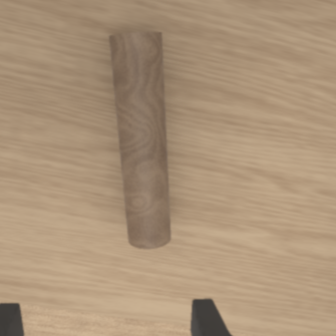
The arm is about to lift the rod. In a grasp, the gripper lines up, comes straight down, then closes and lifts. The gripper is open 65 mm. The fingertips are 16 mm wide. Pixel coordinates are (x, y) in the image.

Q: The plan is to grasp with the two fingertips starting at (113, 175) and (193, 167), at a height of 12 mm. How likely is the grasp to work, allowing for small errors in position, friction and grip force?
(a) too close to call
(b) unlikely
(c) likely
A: c
